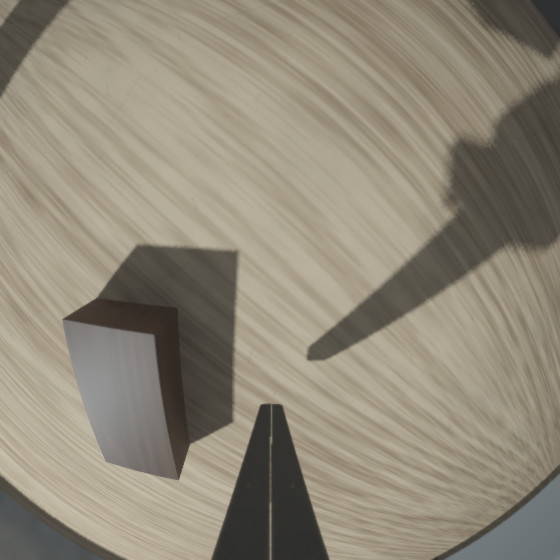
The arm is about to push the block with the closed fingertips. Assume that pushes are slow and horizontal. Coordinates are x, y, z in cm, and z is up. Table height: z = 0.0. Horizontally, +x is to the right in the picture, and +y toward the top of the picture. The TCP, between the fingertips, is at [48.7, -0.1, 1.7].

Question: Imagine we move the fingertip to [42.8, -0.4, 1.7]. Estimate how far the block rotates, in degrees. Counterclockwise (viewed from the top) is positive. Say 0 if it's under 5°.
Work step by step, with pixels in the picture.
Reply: The push goes from [271, 408] to [132, 403].
In the picture, it goes mostly left.
The center of mass is at [133, 396]. Projected to the push's height, it's at [129, 402].
The push's line passes through the center of mass.
Pushing left, through the center of mass, slides it with almost no turn.
Answer: 0
